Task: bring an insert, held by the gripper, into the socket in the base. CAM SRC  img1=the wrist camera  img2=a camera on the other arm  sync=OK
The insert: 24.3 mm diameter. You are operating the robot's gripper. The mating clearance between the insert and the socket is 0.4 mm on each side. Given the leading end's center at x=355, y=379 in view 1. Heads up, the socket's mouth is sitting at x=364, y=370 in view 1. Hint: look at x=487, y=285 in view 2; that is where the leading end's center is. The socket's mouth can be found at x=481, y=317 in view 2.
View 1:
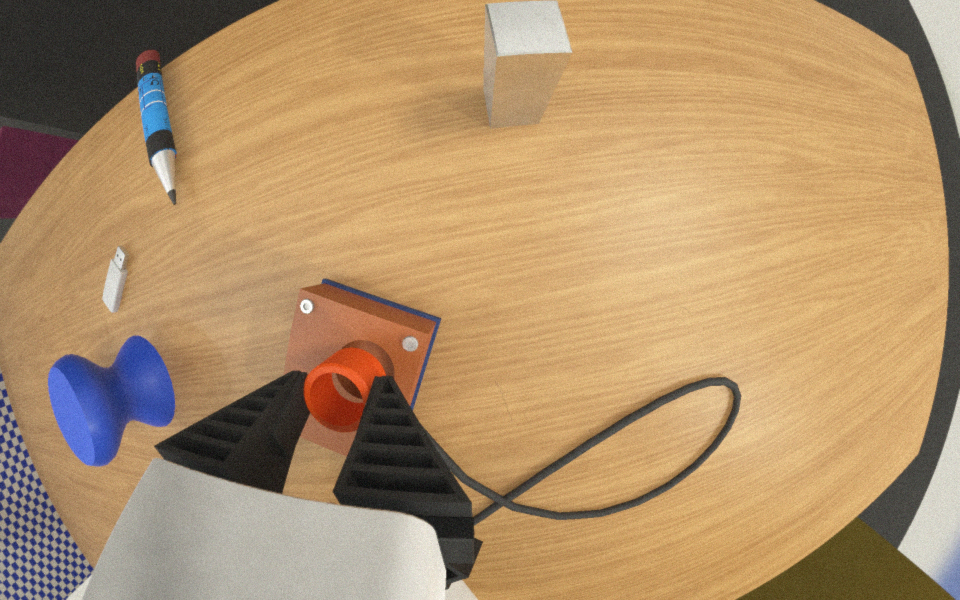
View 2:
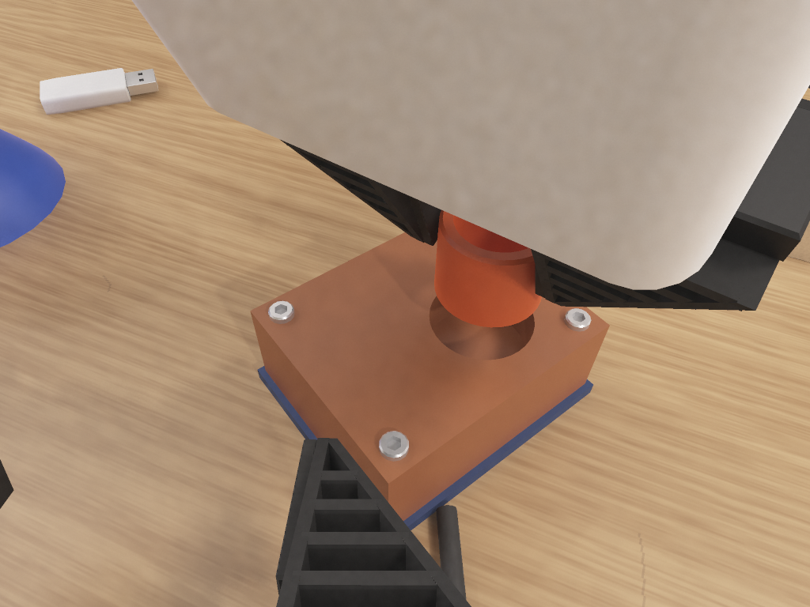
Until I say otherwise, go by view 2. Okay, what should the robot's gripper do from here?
It's lined up and straight, so slide it straight in.
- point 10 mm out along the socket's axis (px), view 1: x=356, y=379
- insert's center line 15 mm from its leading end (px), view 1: x=340, y=394
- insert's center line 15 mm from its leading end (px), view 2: x=496, y=236
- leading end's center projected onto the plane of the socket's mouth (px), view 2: x=482, y=316
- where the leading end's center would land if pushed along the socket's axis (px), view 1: x=364, y=370
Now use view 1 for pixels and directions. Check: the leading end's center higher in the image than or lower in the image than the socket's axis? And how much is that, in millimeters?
higher, 0.3 mm
